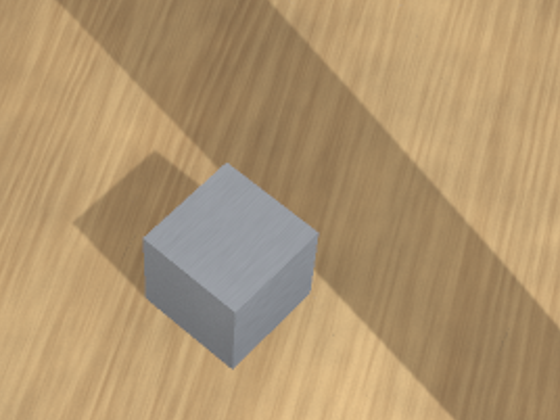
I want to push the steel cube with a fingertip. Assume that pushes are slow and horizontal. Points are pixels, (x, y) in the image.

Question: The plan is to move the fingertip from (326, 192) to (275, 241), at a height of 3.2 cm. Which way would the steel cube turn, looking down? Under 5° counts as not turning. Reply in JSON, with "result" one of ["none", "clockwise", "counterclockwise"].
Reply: {"result": "clockwise"}
